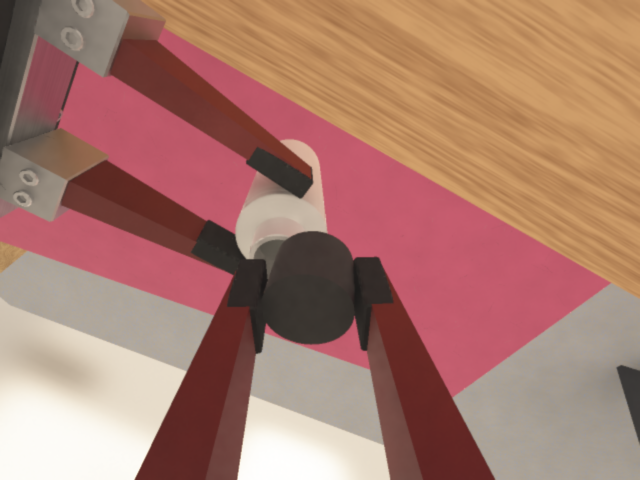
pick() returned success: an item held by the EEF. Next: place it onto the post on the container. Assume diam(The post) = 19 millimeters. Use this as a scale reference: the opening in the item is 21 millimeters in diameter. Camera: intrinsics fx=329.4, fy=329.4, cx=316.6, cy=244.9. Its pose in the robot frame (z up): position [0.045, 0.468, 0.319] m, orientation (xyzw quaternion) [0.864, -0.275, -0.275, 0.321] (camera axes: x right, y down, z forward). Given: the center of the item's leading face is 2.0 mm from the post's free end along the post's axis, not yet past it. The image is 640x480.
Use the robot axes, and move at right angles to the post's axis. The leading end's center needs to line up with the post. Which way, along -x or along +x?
-x

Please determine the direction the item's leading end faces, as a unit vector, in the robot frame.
[-0.34, -0.05, -0.94]

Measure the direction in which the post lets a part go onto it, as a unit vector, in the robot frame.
[-0.43, 0.00, -0.90]

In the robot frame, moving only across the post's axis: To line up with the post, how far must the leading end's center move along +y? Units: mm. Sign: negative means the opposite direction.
7

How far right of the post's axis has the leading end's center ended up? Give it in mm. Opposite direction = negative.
11

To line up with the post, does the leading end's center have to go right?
no

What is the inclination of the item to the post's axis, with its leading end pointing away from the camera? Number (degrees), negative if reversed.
-1.9

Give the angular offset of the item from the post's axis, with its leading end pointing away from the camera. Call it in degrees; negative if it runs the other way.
-1.9

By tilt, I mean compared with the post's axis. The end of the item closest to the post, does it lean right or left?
It leans right.

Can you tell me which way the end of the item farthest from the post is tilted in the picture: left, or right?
Left
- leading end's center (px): (314, 264)
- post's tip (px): (278, 261)
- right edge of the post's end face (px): (308, 262)
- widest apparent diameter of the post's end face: 61 px
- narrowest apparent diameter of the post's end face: 50 px
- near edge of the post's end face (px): (278, 234)
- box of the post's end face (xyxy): [248, 234, 308, 285]
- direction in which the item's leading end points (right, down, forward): [0.08, -0.53, 0.84]
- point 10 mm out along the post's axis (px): (275, 280)
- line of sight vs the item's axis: 35.8°
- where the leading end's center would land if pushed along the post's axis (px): (314, 260)
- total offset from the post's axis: 11 mm
